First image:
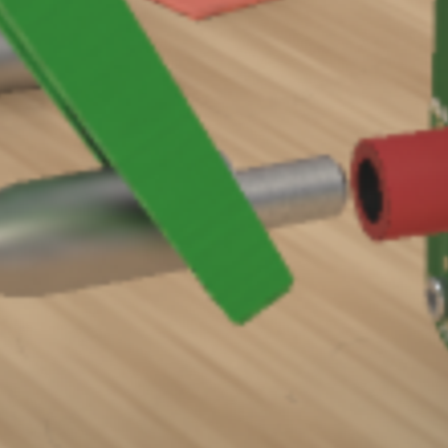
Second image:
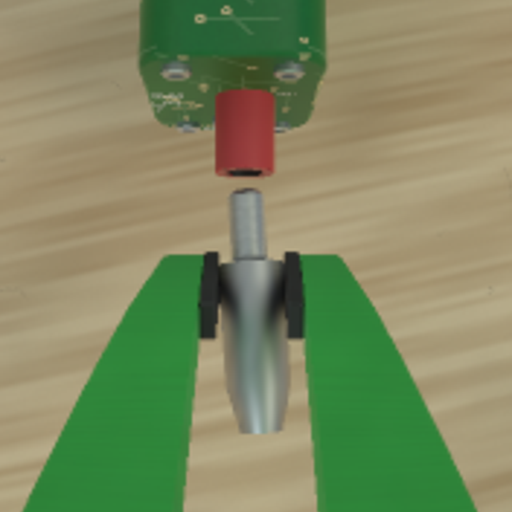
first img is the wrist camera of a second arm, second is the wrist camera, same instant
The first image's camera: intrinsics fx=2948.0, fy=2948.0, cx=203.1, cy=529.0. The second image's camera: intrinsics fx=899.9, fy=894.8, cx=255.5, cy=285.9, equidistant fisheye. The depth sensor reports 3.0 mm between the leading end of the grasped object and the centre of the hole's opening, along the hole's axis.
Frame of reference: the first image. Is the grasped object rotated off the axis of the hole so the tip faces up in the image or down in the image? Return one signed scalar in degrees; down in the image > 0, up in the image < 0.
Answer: -1
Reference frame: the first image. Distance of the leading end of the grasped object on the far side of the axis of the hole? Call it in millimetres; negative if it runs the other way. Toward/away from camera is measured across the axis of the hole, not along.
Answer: -0.5
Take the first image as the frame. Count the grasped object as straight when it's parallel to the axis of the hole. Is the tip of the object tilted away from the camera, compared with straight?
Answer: Yes
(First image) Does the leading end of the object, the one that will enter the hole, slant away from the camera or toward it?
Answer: away
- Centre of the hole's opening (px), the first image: [370, 190]
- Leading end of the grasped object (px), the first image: [339, 184]
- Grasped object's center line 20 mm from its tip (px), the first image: [124, 222]
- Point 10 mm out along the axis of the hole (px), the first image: [262, 207]
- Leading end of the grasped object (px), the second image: [245, 190]
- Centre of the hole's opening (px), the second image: [244, 172]
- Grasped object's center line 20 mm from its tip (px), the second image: [254, 323]
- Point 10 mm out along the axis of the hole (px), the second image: [244, 238]
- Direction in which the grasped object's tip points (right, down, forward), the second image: [-0.07, -1.00, 0.07]
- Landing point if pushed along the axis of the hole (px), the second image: [245, 171]
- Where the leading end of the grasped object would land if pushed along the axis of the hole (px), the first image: [370, 179]
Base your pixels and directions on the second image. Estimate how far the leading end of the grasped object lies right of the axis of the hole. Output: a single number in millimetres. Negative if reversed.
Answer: 0.1
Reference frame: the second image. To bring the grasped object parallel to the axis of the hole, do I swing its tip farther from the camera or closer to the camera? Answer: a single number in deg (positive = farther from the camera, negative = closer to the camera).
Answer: 0
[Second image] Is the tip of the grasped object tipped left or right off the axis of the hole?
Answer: Left
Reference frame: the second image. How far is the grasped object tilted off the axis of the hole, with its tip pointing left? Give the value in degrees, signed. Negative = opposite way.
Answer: 4
